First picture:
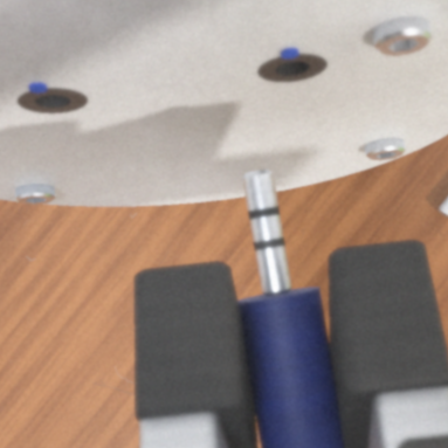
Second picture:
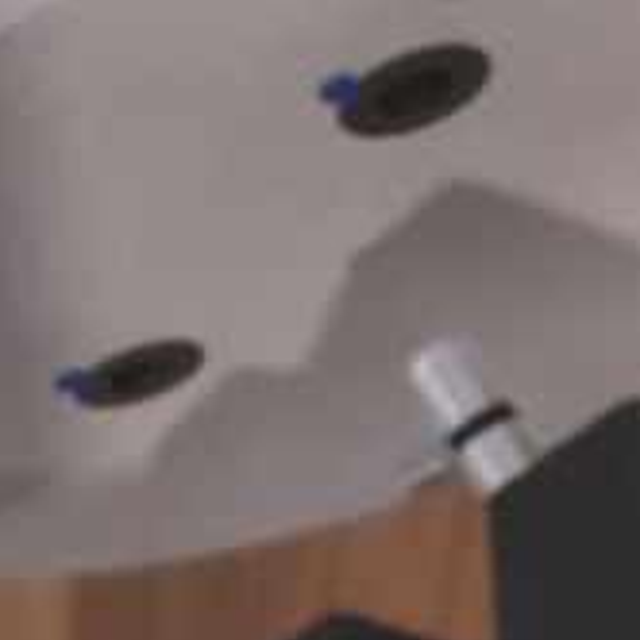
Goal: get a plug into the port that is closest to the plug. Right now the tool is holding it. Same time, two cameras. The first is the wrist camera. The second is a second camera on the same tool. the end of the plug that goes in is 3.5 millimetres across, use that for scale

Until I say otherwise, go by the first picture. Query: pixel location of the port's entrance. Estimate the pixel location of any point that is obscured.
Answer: (292, 68)

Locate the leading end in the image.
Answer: (256, 171)

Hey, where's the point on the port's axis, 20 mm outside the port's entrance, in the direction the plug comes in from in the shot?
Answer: (312, 241)

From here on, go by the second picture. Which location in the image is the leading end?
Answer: (432, 348)

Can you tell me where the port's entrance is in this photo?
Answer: (414, 91)

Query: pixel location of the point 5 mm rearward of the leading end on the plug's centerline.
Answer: (486, 434)

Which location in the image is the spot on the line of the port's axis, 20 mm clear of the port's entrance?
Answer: (565, 456)

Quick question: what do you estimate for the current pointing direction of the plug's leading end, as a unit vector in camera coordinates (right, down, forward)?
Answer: [-0.53, -0.84, 0.10]

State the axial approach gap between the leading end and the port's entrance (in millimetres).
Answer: 11 mm

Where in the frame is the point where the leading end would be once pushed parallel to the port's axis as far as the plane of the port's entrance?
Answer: (354, 151)

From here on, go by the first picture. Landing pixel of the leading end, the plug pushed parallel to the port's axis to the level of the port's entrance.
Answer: (246, 74)

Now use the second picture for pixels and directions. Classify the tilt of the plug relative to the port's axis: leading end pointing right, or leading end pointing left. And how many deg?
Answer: left, 10°

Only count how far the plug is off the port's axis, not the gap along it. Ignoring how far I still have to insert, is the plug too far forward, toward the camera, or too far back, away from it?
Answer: It's too far back.

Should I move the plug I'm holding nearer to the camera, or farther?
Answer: I should move it nearer.

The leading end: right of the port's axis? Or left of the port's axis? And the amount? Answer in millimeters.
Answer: left, 4 mm

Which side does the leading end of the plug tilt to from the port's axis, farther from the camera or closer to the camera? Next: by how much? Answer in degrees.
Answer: closer, 7°

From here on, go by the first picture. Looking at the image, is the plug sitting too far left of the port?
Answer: Yes

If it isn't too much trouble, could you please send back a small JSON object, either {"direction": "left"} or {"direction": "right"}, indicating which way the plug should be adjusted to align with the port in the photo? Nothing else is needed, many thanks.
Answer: {"direction": "right"}
